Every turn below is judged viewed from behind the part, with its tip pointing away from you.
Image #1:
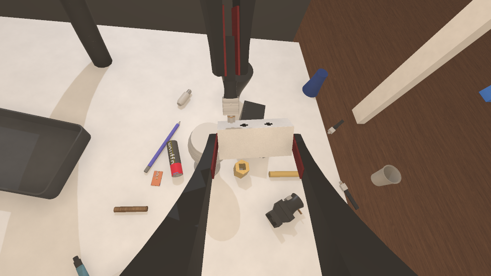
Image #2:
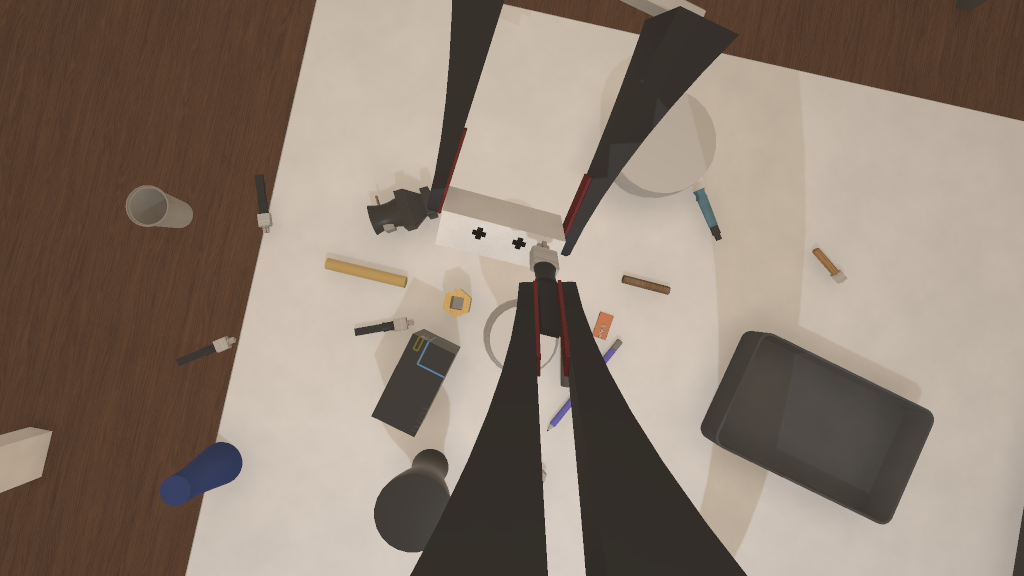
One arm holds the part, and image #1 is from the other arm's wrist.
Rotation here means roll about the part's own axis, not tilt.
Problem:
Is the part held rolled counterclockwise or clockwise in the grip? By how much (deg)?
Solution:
Clockwise, 19°
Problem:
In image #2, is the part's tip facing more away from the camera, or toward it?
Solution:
Away
